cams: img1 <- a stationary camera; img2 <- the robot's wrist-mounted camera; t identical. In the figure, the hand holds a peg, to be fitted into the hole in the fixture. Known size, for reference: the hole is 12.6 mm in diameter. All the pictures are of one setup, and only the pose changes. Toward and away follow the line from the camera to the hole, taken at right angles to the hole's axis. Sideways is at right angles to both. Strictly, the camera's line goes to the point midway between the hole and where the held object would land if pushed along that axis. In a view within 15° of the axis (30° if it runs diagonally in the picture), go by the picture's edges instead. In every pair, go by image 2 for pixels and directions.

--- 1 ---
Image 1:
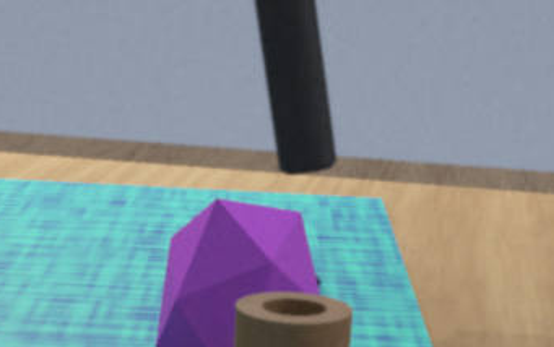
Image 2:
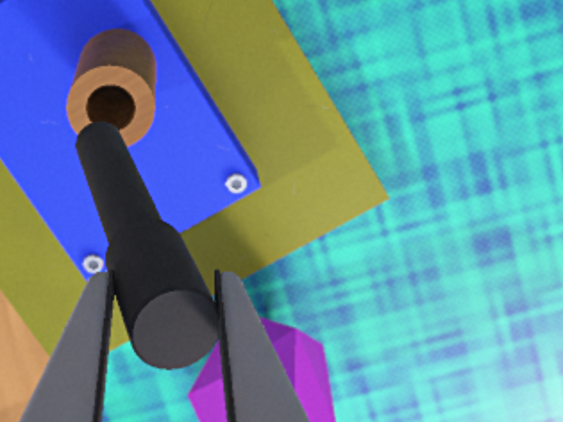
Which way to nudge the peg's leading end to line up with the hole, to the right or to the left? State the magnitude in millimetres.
Right, 2 mm

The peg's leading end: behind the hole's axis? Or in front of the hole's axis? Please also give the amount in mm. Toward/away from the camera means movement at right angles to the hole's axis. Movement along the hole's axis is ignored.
In front, 1 mm
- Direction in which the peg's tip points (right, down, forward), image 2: [-0.21, -0.27, 0.94]

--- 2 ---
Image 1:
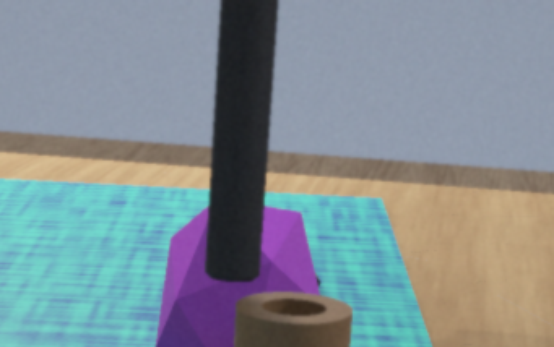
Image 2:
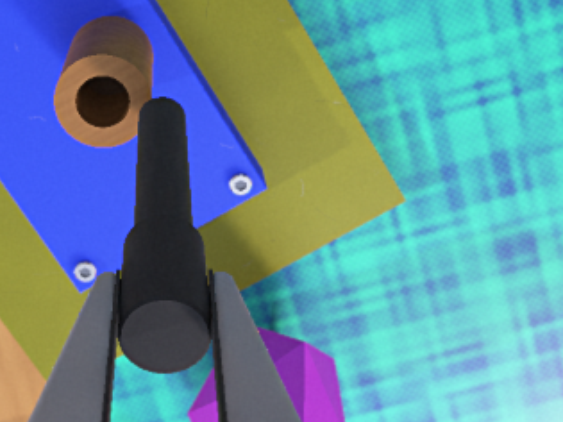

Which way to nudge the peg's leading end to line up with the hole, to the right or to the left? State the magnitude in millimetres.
Left, 14 mm

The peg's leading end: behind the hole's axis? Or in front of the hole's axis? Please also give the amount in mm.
Behind, 1 mm

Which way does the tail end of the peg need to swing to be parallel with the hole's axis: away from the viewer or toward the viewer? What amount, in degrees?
Toward, 5.1°
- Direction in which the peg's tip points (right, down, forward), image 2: [-0.01, -0.35, 0.93]

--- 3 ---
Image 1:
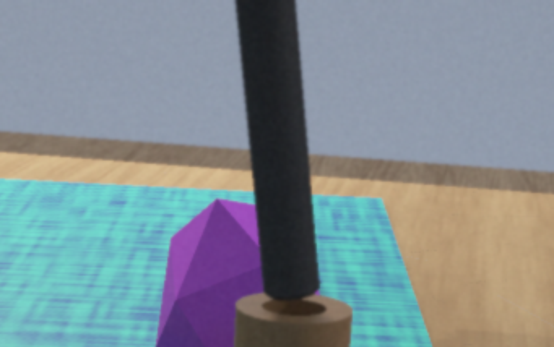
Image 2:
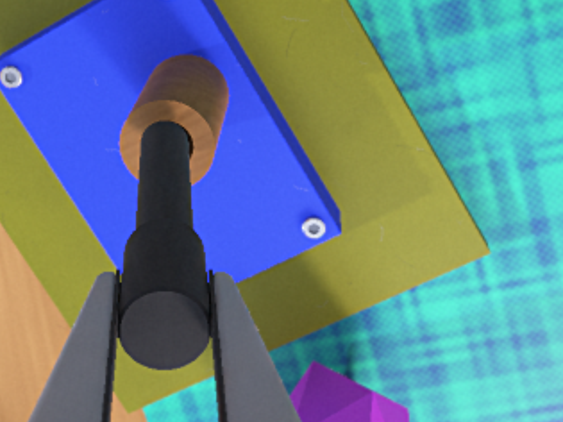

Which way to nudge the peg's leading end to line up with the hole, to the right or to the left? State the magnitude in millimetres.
Right, 1 mm

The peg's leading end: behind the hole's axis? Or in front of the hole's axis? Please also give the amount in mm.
In front, 2 mm

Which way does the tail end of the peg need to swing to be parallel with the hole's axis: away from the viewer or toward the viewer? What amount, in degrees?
Away, 3.6°
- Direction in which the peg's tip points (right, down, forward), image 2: [0.00, -0.27, 0.96]

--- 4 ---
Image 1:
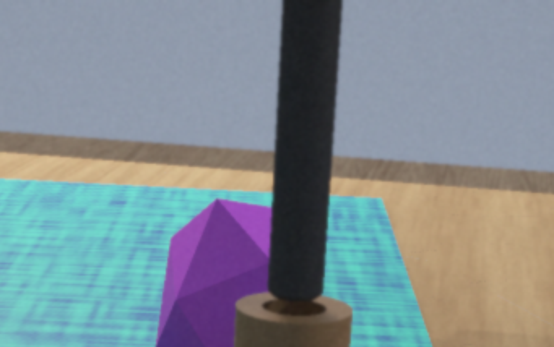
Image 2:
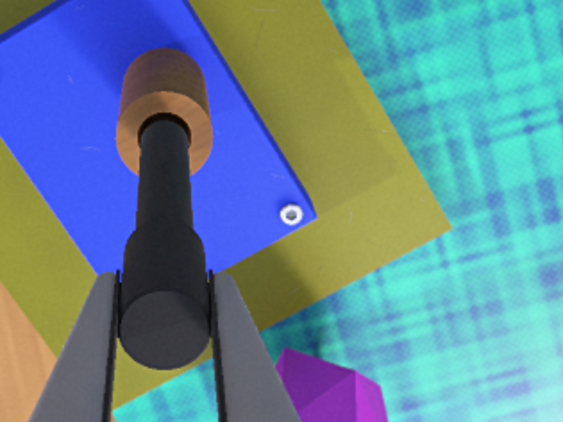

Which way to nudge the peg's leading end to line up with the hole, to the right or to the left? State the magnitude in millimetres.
0 mm

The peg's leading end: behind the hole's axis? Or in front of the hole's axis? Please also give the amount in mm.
0 mm

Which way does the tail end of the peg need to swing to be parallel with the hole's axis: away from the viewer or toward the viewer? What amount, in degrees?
0.0°
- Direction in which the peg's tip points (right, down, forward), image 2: [0.00, -0.27, 0.96]
